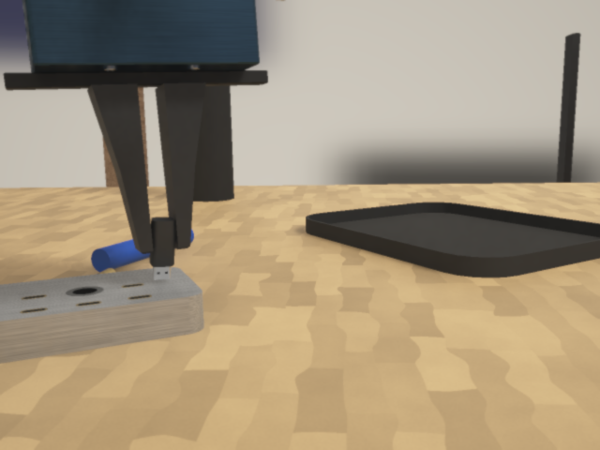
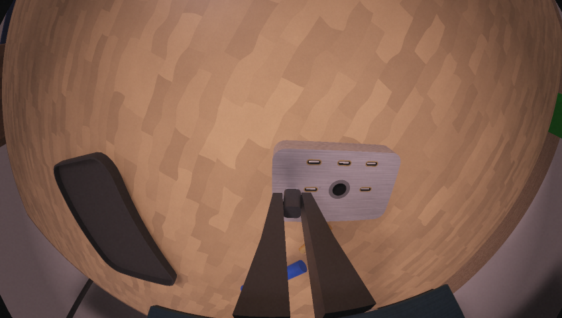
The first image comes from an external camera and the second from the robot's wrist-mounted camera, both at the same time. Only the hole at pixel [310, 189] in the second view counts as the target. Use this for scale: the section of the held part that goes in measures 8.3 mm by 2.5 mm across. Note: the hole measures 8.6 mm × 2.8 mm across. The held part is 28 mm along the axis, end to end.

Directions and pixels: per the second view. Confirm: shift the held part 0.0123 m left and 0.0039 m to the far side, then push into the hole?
Not yet. That move goes the wrong way. Tilt the held part's rear end 2.2° right and 6.5° to the far side, pivoting on its tip. Move the held part 0.0123 m right and 0.0039 m to the far side. Then slide it straight in.
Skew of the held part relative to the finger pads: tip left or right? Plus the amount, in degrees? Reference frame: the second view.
right, 5.2°
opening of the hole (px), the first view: (132, 285)
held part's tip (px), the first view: (161, 278)
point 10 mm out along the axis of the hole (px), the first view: (131, 264)
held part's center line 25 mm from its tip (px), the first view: (162, 226)
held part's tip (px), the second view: (292, 189)
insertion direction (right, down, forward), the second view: [-0.01, -0.41, 0.91]
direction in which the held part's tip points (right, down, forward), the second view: [0.05, -0.31, 0.95]
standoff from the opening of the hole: 0.0018 m
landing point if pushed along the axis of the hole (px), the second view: (292, 187)
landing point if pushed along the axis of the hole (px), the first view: (161, 282)
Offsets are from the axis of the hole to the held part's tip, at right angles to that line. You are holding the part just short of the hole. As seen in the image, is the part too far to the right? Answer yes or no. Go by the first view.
Yes
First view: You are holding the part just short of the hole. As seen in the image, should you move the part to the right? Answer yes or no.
No
